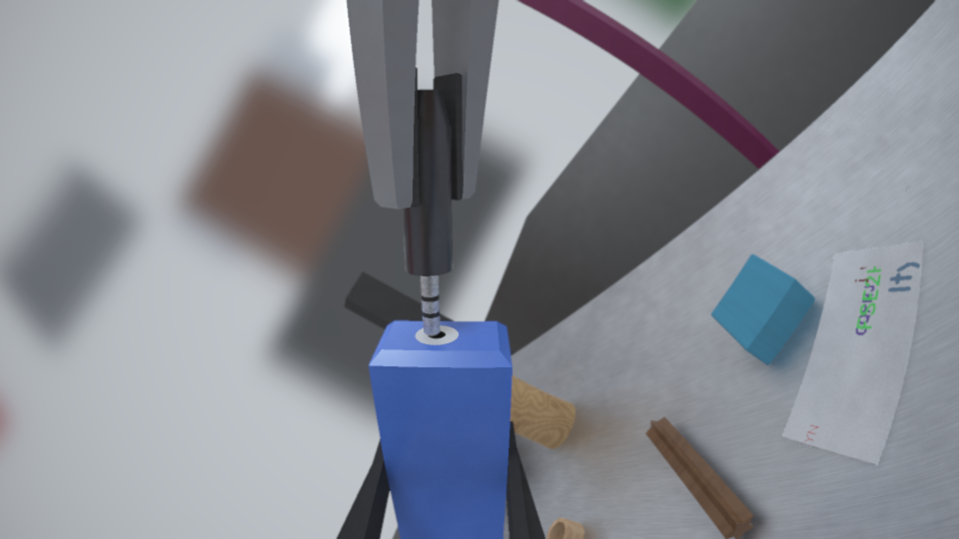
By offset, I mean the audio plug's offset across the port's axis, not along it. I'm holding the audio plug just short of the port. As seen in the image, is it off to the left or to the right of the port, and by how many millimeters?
To the left, 1 mm

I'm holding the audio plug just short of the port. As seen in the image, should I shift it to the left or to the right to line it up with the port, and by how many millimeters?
To the right, 1 mm

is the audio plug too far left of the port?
yes
